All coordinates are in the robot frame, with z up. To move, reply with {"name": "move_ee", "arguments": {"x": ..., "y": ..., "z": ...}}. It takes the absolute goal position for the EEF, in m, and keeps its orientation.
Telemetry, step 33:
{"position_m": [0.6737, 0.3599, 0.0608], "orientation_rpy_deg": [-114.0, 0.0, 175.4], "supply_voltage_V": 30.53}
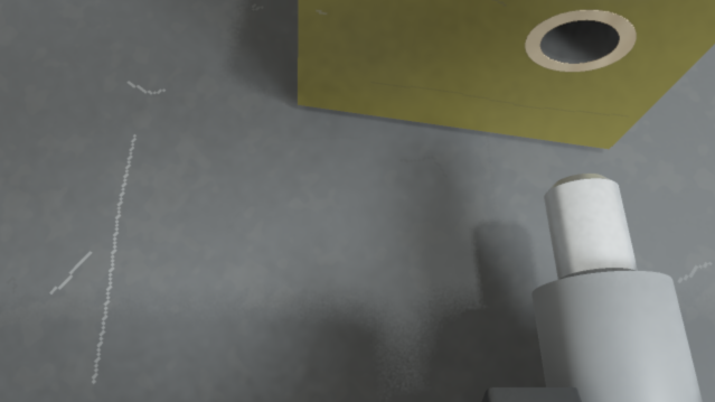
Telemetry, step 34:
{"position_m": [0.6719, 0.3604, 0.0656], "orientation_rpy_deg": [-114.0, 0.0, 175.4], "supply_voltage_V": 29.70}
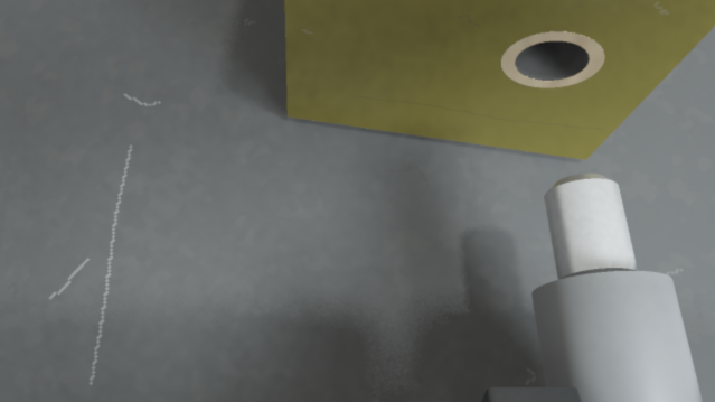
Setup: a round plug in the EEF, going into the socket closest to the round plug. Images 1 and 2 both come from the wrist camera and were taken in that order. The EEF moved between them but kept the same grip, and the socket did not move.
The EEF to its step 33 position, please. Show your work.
Now at [0.6719, 0.3604, 0.0656]
Move by [0.0018, -0.0005, -0.0048]
x: 0.6719 + 0.0018 = 0.6737
y: 0.3604 - 0.0005 = 0.3599
z: 0.0656 - 0.0048 = 0.0608
=> {"name": "move_ee", "arguments": {"x": 0.6737, "y": 0.3599, "z": 0.0608}}
